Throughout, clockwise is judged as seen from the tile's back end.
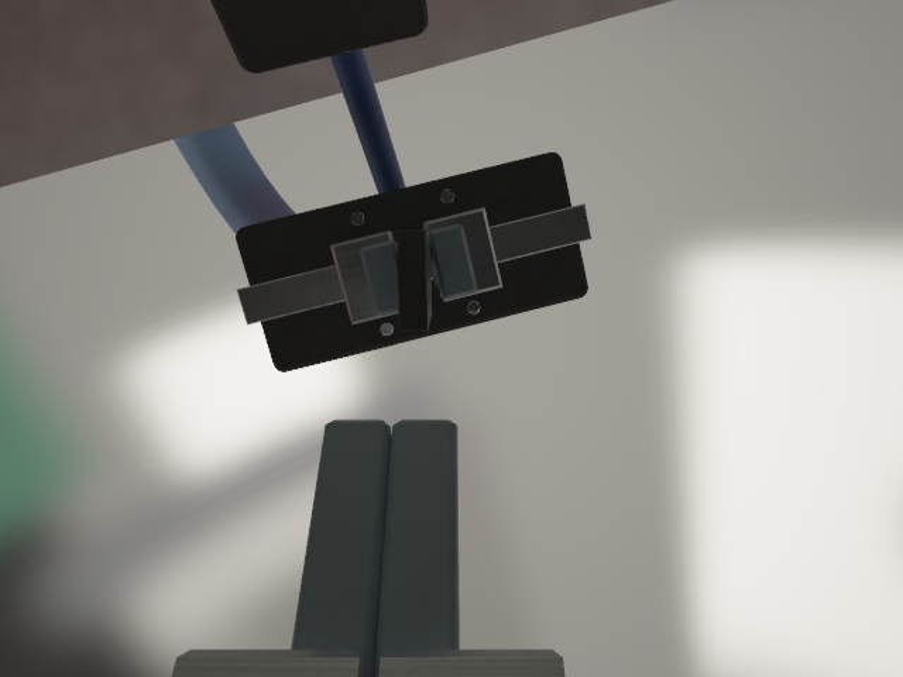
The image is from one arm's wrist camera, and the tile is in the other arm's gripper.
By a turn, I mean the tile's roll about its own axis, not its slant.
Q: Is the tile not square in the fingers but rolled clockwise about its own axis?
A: No
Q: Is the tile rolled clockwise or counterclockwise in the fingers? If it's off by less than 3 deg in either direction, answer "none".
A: Counterclockwise
